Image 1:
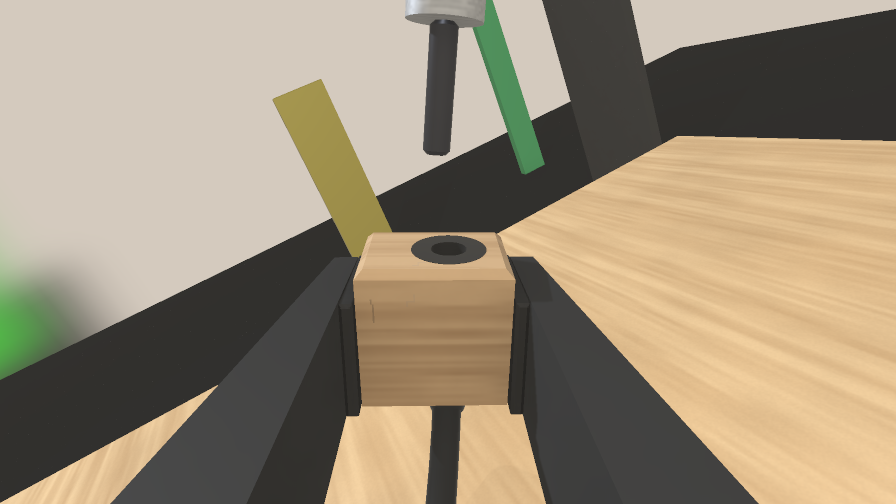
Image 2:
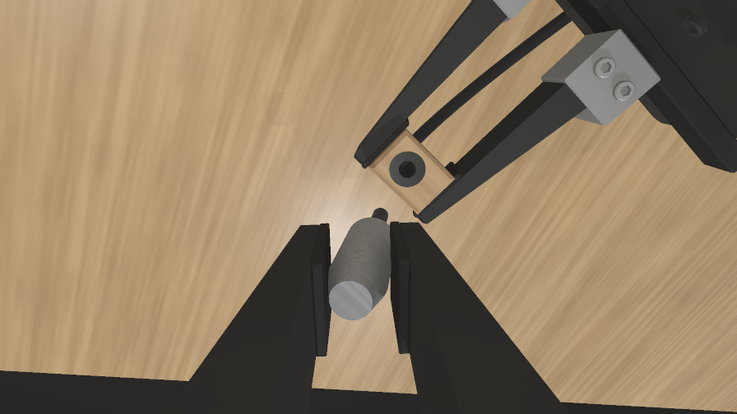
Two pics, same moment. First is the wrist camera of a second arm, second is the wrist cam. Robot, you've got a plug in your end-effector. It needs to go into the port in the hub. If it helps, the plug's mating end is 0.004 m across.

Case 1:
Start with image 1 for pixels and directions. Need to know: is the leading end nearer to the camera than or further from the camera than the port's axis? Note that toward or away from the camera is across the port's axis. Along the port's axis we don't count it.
further
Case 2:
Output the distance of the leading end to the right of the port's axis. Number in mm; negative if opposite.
-1.8
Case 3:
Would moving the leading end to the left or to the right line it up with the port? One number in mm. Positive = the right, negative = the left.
1.8
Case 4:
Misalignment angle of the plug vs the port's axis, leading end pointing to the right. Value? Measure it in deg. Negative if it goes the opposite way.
-4
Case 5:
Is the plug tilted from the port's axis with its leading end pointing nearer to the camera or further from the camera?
nearer
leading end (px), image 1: (436, 154)
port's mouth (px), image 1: (448, 248)
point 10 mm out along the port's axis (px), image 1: (449, 174)
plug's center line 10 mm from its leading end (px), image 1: (440, 82)
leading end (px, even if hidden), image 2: (380, 214)
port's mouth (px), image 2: (407, 169)
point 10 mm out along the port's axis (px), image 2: (410, 176)
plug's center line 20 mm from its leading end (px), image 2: (370, 244)
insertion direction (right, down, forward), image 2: [0.02, -0.27, 0.96]
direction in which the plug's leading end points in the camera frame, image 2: [0.14, -0.30, 0.94]
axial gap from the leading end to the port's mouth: 9.9 mm
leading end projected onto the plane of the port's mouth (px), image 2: (380, 204)
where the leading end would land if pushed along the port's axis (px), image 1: (436, 218)
